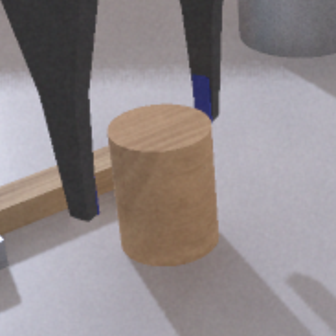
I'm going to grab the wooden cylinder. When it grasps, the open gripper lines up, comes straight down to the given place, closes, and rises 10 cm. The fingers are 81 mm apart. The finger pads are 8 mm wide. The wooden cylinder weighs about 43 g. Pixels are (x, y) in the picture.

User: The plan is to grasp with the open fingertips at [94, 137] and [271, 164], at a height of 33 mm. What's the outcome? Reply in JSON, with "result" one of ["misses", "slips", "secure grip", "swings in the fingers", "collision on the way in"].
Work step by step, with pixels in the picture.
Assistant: Way in: clear.
The fingers overlap it by 21 mm from their tips.
They meet a corner or a slope.
That's too steep for friction to hold.
Answer: {"result": "slips"}
